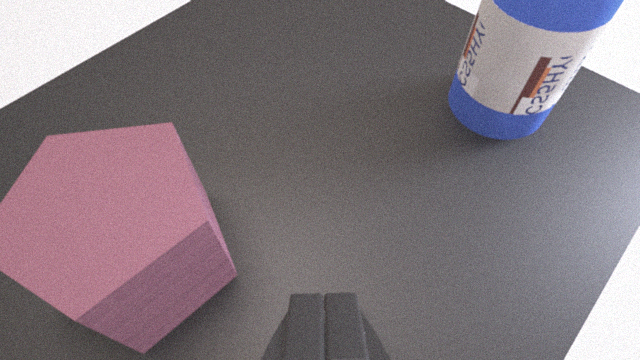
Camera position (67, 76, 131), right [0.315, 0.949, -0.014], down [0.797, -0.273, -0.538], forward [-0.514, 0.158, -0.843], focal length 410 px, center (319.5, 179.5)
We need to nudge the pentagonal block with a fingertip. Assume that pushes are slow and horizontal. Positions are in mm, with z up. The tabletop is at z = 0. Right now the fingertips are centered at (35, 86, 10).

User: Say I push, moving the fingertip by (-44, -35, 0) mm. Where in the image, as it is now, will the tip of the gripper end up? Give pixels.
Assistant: (181, 214)

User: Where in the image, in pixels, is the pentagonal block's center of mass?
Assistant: (128, 234)

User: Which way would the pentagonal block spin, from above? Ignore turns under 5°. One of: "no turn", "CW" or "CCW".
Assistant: CCW

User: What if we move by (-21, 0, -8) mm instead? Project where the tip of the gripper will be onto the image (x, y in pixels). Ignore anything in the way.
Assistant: (303, 252)

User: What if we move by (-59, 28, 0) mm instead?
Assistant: (344, 133)

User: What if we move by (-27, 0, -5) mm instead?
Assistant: (298, 234)

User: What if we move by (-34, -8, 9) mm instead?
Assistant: (265, 201)

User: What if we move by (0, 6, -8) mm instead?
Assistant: (343, 306)

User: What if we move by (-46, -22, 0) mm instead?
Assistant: (220, 197)
